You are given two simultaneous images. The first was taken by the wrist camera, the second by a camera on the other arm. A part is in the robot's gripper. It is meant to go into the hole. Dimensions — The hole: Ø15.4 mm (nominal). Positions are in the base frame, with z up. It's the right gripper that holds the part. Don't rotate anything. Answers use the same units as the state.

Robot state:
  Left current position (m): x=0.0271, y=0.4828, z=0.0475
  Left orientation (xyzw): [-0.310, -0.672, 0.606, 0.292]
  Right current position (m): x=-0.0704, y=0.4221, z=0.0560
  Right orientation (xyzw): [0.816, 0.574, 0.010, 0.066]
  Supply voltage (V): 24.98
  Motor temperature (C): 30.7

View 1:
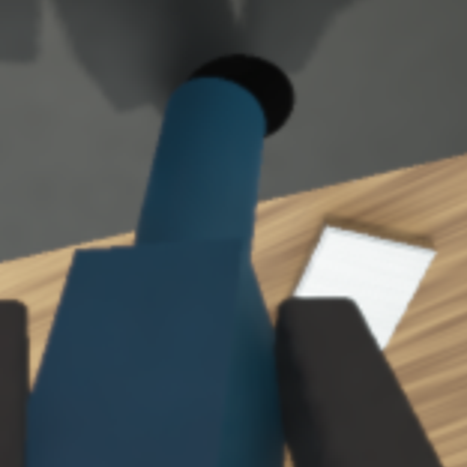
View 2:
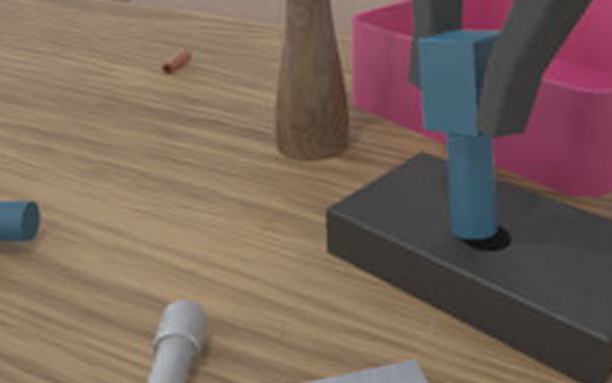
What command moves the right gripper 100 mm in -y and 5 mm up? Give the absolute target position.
x=-0.0704, y=0.3221, z=0.0610
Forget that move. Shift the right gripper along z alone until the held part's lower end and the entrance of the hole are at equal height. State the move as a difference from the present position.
x=0.0000, y=0.0000, z=-0.0015
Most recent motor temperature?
30.7 C
